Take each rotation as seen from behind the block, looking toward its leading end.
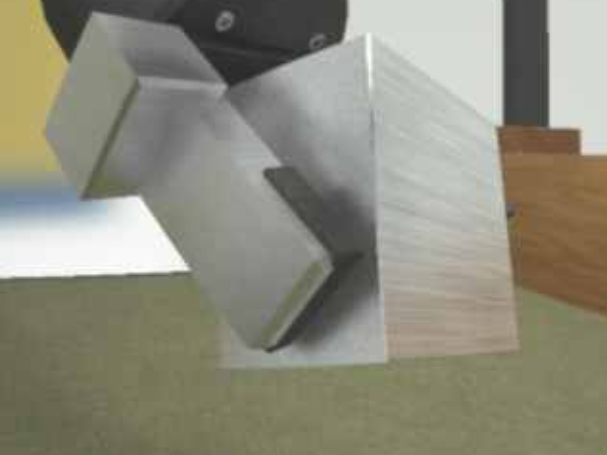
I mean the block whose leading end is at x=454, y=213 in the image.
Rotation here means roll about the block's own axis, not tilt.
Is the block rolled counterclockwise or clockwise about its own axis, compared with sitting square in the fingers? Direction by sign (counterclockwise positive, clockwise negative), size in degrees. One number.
+15

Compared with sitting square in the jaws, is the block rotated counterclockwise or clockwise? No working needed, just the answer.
Counterclockwise

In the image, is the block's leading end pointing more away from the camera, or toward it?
Toward
